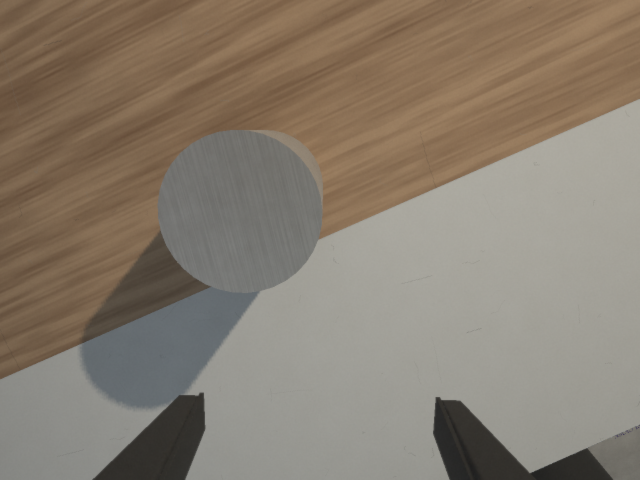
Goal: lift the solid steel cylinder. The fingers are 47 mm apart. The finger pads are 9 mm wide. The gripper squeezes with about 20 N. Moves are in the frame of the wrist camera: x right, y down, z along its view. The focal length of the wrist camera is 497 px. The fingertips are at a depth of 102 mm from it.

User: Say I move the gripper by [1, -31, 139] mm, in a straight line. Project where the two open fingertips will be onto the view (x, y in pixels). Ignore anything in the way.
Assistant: [273, 249] and [370, 250]

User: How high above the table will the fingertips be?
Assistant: 21 mm

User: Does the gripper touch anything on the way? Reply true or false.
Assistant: true

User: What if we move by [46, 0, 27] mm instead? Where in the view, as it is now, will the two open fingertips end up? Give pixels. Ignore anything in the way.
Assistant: [405, 375] and [587, 378]

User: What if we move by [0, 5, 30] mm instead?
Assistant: [231, 389] and [408, 393]
